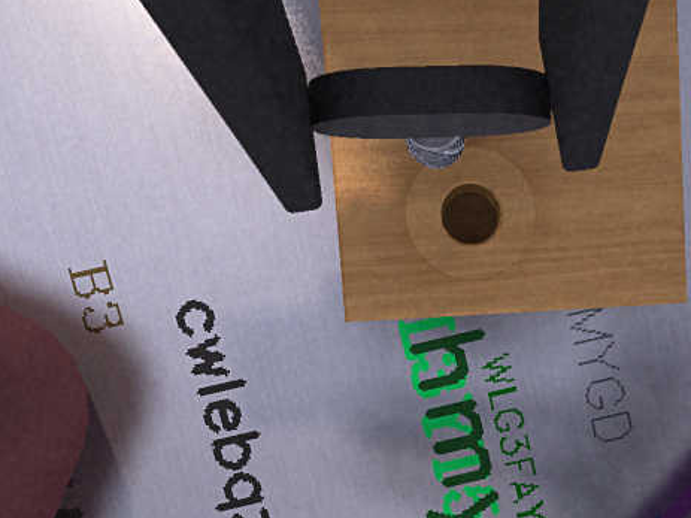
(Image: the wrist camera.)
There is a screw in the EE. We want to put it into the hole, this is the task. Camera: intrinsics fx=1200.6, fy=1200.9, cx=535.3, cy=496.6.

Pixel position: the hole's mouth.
[470, 213]
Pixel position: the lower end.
[436, 139]
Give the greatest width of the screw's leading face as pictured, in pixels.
59 px
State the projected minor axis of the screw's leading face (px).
57 px
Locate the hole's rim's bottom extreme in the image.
[471, 244]
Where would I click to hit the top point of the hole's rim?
[470, 183]
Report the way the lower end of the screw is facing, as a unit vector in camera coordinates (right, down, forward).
[-0.06, -0.16, 0.98]
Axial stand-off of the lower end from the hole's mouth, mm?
Hard to tell when looking along the axis: roughly 0 to 5 mm. A look from the side would settle it.
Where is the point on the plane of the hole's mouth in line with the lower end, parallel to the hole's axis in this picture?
[436, 141]
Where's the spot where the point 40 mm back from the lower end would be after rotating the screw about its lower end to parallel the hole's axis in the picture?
[430, 100]
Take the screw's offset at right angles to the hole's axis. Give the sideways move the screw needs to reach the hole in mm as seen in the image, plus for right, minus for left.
+6 mm
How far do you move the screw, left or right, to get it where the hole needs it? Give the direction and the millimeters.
6 mm right
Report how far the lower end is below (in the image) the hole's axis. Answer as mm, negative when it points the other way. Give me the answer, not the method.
-12
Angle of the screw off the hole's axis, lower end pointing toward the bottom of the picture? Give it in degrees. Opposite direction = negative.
0.0
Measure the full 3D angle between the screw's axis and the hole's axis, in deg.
0.0°
